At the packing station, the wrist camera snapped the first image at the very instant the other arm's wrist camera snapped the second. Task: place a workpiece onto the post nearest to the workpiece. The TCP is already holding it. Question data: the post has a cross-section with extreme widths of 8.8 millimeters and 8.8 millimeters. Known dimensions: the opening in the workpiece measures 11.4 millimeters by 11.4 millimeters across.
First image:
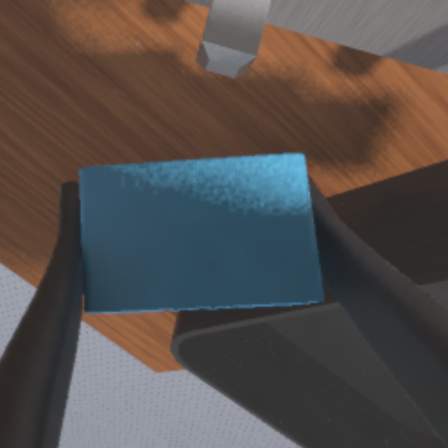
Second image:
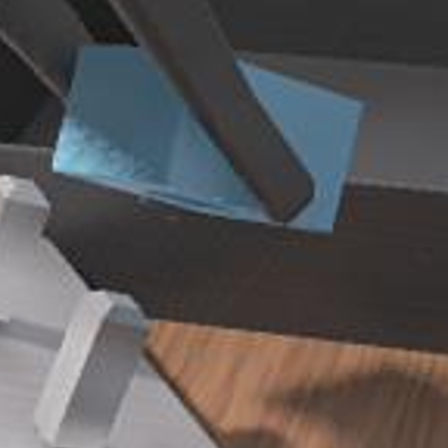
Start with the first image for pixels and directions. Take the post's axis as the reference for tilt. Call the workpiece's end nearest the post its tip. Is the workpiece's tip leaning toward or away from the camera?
It's leaning toward the camera.
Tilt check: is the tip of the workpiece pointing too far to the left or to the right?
left
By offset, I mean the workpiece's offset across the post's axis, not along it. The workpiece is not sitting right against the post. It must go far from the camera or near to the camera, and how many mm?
Near to the camera, by 4.2 mm.
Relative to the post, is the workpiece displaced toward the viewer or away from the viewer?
Away from the viewer
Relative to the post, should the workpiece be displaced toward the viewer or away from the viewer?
Toward the viewer
